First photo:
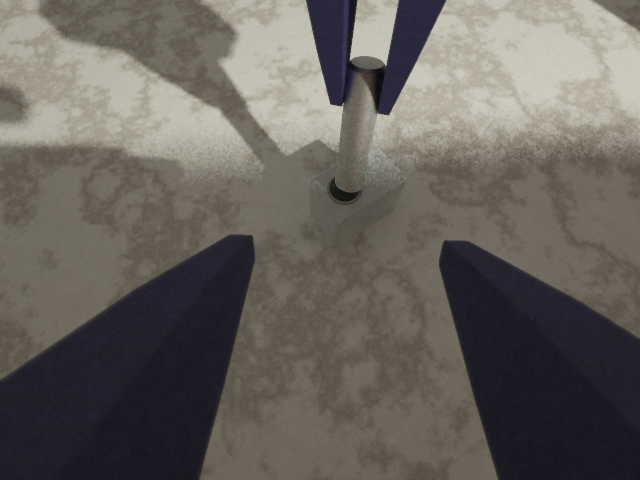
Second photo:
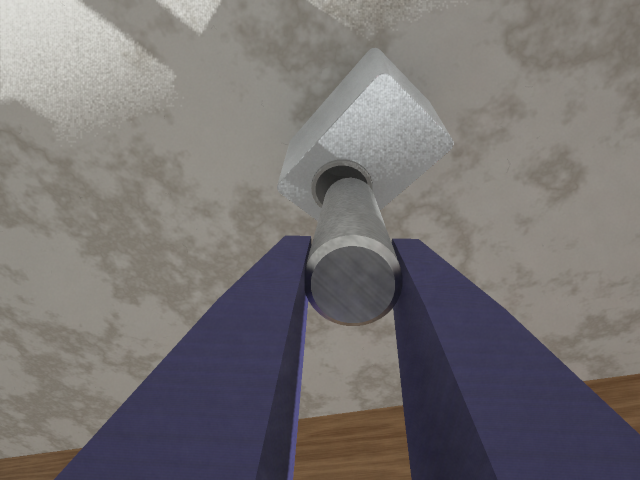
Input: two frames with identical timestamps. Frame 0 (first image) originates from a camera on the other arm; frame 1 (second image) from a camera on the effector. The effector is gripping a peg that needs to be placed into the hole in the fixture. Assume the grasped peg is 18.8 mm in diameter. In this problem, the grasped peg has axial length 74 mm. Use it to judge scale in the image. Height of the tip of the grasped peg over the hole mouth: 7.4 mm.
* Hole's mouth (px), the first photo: (344,188)
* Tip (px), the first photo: (349,184)
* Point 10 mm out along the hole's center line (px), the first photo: (345,179)
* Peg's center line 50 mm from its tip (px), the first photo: (360,111)
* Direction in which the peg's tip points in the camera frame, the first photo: [-0.05, 0.66, 0.75]
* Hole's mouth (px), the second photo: (341,189)
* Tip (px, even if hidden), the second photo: (349,202)
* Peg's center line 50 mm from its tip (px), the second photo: (351,244)
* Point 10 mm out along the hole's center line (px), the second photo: (341,203)
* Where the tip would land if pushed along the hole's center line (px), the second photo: (349,192)
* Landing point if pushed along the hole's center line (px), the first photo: (348,190)
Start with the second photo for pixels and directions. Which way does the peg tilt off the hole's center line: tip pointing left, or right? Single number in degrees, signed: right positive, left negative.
0
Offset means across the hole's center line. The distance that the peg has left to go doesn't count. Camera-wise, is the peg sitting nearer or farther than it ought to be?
farther
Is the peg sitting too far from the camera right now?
Yes
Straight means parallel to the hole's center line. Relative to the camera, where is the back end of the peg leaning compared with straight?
Toward the camera
